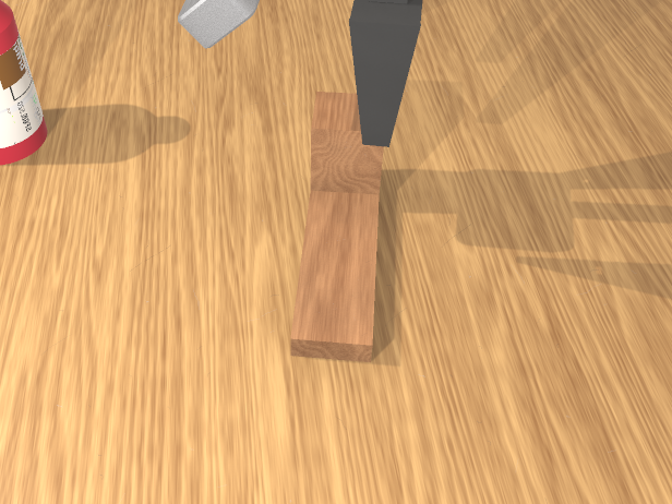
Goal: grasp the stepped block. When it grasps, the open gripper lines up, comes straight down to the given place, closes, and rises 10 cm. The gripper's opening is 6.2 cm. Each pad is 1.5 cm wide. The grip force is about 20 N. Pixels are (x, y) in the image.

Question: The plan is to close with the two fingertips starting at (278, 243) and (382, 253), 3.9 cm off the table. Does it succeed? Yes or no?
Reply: No
